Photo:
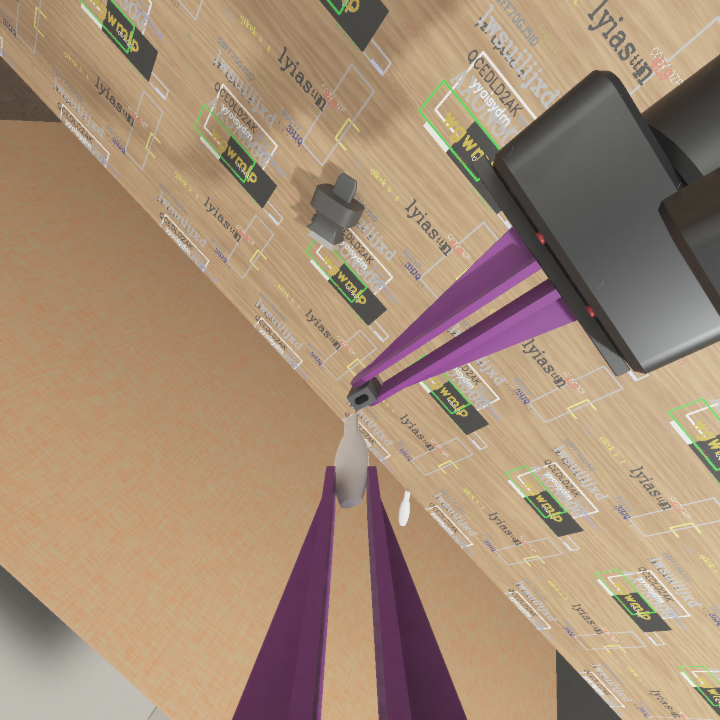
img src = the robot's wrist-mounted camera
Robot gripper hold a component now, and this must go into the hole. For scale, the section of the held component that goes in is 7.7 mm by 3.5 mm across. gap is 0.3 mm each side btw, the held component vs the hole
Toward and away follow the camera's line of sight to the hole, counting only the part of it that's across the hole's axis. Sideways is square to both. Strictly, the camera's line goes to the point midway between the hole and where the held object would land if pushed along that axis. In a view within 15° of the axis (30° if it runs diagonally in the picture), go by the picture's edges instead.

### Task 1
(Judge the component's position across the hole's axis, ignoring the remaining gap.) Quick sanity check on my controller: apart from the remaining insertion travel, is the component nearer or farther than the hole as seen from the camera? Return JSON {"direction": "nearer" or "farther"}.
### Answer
{"direction": "farther"}

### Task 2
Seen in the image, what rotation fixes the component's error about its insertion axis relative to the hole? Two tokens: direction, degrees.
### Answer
anticlockwise 11

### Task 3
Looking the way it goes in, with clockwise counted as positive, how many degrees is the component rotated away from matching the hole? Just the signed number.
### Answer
+11

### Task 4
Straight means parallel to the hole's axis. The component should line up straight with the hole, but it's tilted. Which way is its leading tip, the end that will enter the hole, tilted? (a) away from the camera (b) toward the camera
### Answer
a

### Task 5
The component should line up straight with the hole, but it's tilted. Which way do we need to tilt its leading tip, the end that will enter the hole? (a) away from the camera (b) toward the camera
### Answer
b

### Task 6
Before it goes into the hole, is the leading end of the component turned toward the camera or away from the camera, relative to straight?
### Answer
away

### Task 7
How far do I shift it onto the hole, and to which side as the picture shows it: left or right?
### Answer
1 mm to the right

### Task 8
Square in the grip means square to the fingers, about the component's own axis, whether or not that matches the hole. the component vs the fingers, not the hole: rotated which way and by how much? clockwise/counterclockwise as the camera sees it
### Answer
counterclockwise, 23°

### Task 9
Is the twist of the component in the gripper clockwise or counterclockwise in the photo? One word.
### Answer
counterclockwise

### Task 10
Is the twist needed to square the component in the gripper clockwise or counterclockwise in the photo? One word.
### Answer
clockwise

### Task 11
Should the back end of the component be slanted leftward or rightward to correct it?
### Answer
It should be slanted leftward.

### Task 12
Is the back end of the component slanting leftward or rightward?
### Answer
It slants rightward.
